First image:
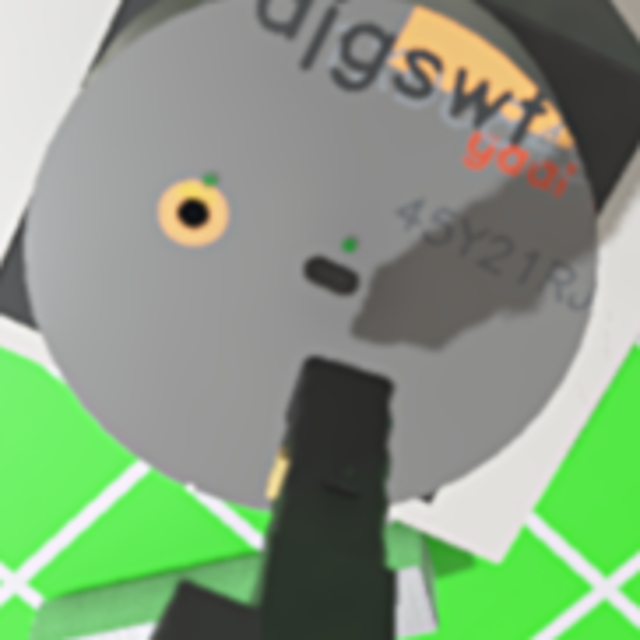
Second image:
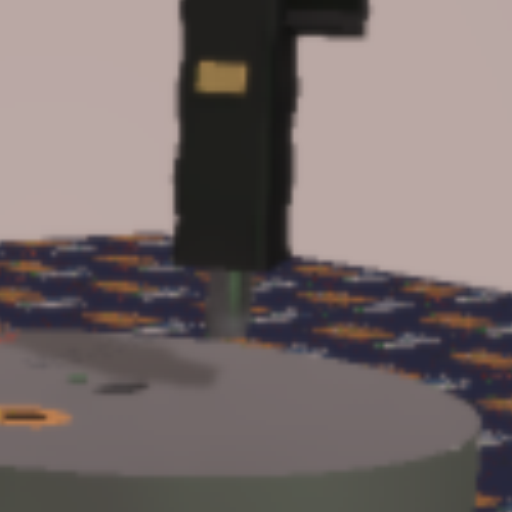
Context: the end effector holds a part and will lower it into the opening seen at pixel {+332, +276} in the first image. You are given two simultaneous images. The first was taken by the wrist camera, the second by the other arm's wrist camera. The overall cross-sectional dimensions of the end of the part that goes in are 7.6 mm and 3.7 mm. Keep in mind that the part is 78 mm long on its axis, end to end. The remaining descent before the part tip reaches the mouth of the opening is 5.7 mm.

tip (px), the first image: (343,371)
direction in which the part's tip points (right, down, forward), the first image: [0.05, -0.26, 0.96]
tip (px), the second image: (227,336)
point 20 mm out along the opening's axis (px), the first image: (328,349)
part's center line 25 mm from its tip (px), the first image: (331,477)
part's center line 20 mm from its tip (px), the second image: (236,143)
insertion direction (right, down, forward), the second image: [-0.05, 0.99, 0.13]
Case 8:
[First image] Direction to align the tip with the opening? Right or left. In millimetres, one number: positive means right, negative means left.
-2.0
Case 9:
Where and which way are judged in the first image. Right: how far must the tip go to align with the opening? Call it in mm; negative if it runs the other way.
-2.0
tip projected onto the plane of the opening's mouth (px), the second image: (224,390)
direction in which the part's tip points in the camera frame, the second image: [-0.03, 0.99, 0.16]
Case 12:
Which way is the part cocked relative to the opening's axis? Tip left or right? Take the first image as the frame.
right
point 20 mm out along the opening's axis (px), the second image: (131,194)
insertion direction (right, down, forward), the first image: [0.01, -0.28, 0.96]
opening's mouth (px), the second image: (121,387)
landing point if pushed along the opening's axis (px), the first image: (344,350)
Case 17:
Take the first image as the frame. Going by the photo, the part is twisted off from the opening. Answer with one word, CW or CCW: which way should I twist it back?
CW
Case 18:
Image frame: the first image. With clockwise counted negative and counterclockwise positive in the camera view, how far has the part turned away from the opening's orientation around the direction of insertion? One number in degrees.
+9°
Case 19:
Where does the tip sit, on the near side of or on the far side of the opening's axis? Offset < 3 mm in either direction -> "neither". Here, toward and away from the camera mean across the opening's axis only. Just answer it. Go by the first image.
far side
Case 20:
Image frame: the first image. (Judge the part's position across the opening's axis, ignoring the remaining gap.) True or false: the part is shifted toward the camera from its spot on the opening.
False
